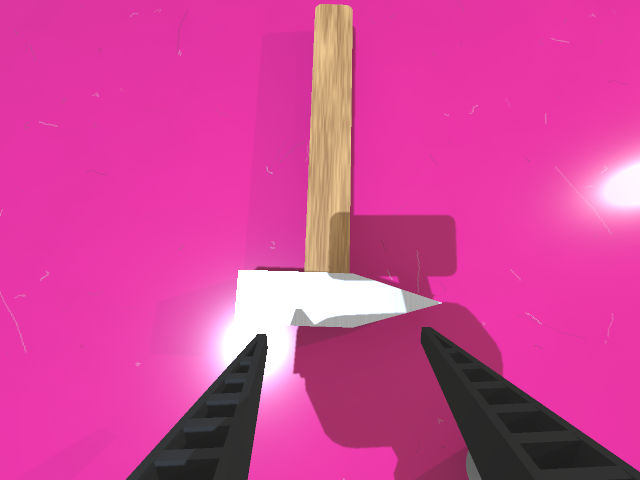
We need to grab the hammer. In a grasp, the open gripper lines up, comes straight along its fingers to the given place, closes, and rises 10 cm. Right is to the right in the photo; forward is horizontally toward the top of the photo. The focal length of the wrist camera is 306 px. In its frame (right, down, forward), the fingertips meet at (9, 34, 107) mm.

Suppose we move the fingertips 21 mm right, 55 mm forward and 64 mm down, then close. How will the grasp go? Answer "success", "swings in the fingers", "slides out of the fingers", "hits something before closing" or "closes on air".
hits something before closing

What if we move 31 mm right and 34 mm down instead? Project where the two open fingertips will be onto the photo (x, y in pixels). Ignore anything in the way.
(345, 330) and (461, 326)

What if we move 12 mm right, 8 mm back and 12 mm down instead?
(303, 357) and (442, 351)

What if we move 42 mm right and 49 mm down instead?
(364, 327) and (469, 323)

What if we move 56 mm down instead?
(283, 326) and (385, 322)

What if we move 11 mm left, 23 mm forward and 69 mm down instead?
(267, 284) and (359, 281)

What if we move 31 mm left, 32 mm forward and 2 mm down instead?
(188, 249) and (332, 244)
